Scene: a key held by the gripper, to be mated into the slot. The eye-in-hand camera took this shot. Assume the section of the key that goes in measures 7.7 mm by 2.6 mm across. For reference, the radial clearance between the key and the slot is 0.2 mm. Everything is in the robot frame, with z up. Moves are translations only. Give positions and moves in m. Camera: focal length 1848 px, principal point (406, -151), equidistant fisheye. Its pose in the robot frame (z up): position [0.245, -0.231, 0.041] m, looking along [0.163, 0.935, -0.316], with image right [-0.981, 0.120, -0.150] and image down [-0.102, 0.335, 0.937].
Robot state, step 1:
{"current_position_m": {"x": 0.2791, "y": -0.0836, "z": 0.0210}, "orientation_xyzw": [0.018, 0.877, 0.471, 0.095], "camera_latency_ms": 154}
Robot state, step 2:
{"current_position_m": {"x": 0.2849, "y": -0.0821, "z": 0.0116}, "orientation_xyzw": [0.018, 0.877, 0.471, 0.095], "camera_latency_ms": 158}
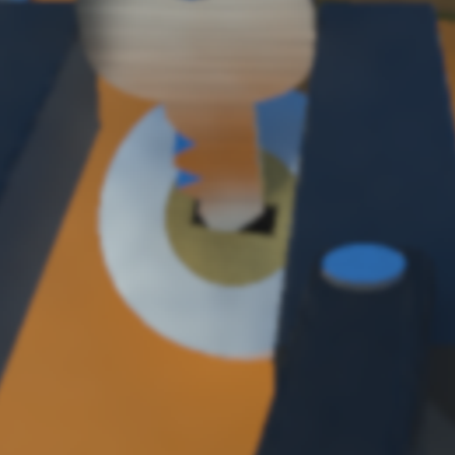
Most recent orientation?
[0.018, 0.877, 0.471, 0.095]

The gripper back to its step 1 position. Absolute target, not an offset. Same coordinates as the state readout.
{"x": 0.2791, "y": -0.0836, "z": 0.0210}
